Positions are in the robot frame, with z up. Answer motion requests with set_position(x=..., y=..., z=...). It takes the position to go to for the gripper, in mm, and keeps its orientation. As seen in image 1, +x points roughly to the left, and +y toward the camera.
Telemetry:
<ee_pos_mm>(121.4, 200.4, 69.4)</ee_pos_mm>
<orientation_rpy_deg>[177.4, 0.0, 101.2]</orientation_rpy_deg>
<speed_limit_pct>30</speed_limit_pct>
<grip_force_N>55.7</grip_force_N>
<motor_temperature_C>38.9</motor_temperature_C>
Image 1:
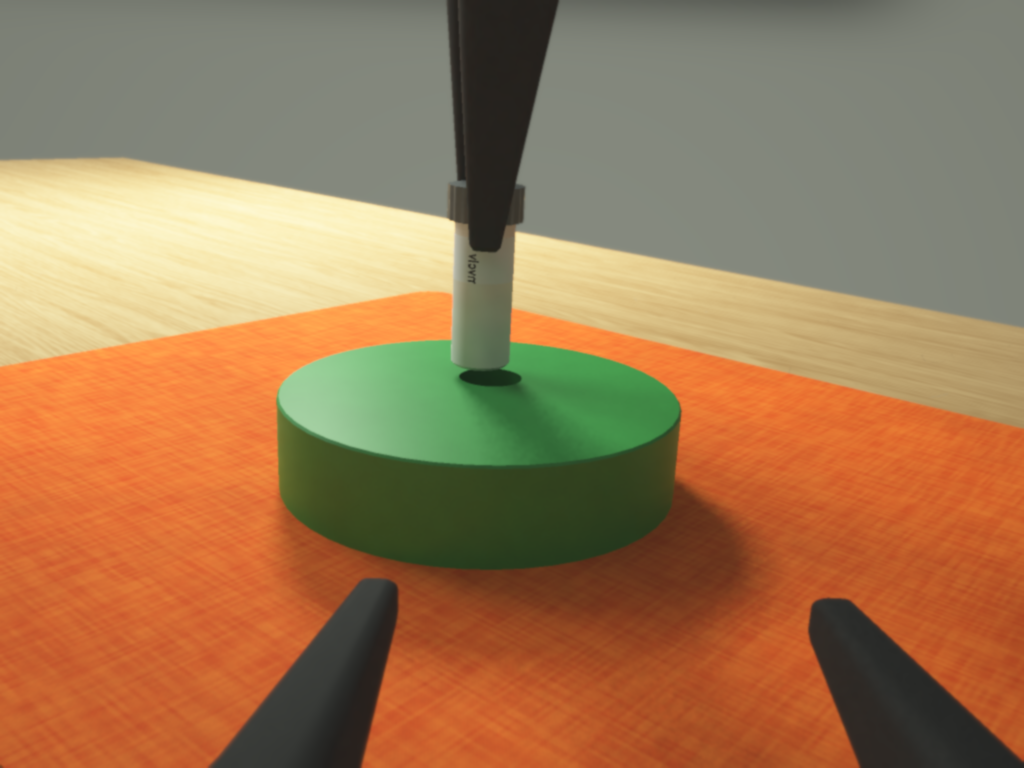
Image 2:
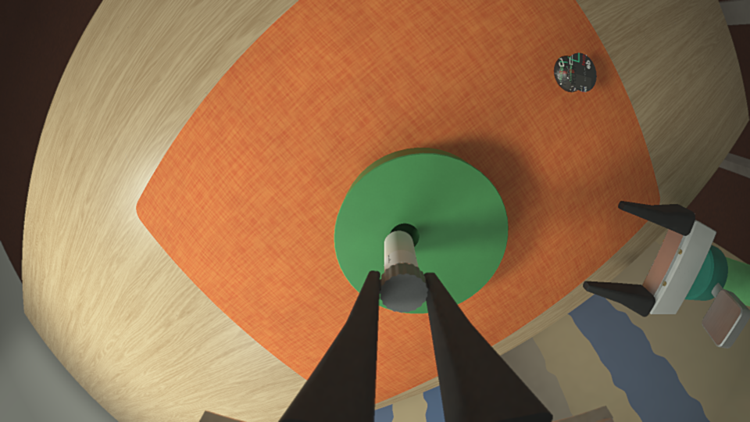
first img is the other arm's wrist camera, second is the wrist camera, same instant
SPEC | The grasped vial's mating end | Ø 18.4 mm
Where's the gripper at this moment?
(121.4, 200.4, 69.4)
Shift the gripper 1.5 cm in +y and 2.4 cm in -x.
set_position(x=97.4, y=215.4, z=69.4)
